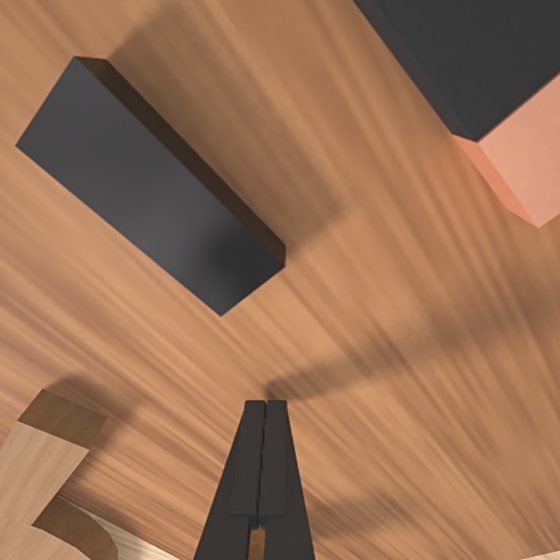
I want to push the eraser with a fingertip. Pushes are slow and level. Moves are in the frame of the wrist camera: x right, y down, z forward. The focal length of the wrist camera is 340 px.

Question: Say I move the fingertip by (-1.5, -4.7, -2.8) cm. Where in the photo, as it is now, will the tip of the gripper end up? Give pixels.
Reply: (209, 277)

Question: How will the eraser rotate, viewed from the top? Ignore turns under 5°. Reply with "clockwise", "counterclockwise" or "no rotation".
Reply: no rotation
